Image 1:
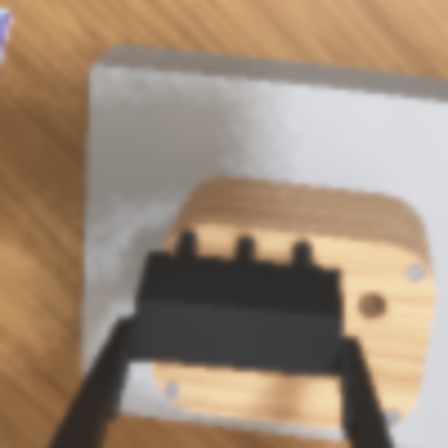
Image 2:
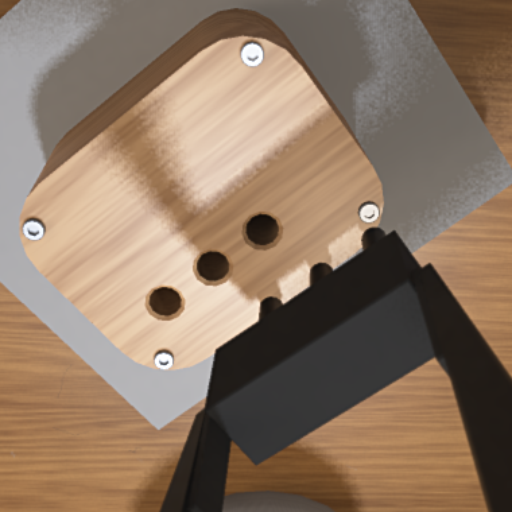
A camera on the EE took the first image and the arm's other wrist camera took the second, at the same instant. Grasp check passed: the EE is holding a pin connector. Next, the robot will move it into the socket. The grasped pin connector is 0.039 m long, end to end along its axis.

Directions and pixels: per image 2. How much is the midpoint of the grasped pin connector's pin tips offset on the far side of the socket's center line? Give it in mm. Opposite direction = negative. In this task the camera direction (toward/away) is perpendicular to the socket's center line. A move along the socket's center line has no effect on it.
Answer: 3.1

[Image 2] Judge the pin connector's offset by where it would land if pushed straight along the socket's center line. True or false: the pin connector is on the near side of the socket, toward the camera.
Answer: False

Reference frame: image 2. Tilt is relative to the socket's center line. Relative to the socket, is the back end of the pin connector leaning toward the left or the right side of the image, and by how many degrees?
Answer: Toward the left side, 5.6 degrees

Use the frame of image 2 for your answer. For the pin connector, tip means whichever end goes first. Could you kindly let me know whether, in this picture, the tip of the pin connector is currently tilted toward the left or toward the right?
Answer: The tip is tilted toward the right.

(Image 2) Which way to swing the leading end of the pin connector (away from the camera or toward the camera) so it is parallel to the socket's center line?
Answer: toward

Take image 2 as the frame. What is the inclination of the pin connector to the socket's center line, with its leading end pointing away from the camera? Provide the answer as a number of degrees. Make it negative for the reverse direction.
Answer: 1.8
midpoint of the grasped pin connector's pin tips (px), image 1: [245, 244]
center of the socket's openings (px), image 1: [316, 300]
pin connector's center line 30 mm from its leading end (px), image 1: [239, 315]
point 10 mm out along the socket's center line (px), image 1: [314, 320]
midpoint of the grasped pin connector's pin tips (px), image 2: [321, 273]
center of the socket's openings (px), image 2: [213, 267]
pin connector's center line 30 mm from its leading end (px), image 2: [325, 349]
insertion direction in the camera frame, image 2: [-0.10, -0.49, 0.86]
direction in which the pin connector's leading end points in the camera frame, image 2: [0.00, -0.48, 0.88]
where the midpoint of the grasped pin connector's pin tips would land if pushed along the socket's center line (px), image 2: [319, 266]
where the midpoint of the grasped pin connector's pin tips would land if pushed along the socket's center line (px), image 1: [247, 238]

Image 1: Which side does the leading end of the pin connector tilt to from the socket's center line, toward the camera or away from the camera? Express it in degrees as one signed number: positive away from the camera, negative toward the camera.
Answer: -4.0

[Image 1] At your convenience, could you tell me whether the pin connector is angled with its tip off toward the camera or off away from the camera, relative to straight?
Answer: Toward

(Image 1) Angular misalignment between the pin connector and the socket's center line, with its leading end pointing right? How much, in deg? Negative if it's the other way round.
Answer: -4.3
